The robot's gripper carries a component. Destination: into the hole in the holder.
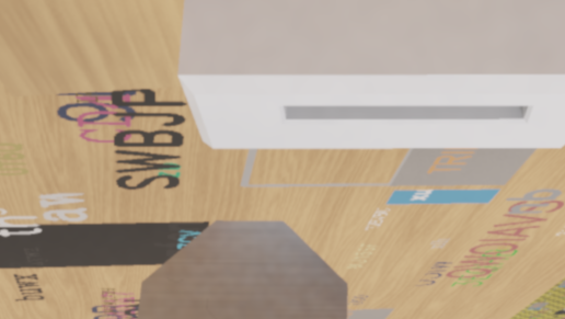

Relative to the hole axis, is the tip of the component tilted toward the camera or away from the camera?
Away

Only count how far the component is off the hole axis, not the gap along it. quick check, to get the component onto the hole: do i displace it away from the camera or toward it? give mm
toward the camera, 20.4 mm

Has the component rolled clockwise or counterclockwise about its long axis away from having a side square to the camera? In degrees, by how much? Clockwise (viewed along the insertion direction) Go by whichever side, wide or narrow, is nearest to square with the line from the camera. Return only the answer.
Counterclockwise, 7°

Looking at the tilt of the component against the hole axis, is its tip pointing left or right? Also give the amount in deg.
Right, 1°

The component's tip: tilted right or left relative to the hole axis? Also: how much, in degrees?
Right, 1°

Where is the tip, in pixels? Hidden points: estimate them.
(250, 222)

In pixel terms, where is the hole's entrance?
(405, 115)

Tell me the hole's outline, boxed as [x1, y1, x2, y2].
[283, 106, 529, 123]

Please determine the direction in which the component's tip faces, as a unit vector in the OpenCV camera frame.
[0.00, -0.87, 0.49]

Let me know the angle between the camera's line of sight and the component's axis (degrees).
72°

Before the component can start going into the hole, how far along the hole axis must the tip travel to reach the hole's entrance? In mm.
6.6 mm

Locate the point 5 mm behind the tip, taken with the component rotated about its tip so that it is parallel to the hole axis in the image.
(248, 261)

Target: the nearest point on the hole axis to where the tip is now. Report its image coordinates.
(406, 170)

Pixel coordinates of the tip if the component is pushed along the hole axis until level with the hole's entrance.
(252, 172)
